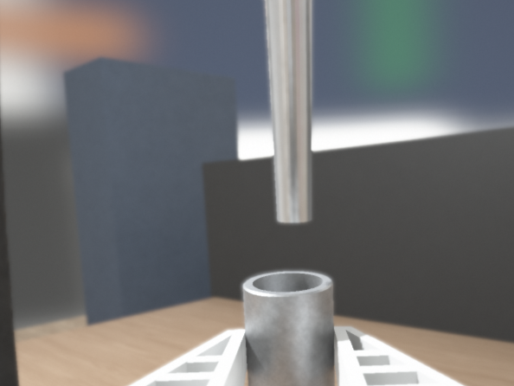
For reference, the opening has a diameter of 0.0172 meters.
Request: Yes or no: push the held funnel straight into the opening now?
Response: Yes. It's lined up and straight, so push it straight in.
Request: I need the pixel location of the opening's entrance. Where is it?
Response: (287, 281)
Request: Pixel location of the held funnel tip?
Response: (294, 220)
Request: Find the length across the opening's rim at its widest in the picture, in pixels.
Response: 70 px
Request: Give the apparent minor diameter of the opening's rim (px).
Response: 19 px
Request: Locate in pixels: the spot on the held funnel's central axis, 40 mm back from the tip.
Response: (289, 45)
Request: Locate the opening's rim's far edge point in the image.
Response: (287, 273)
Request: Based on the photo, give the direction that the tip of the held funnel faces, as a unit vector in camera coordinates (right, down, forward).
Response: [0.02, 0.98, 0.20]
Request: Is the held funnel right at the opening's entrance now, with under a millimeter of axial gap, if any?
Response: no
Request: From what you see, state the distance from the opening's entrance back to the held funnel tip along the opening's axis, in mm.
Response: 15 mm
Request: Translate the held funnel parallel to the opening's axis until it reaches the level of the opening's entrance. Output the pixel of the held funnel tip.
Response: (296, 279)
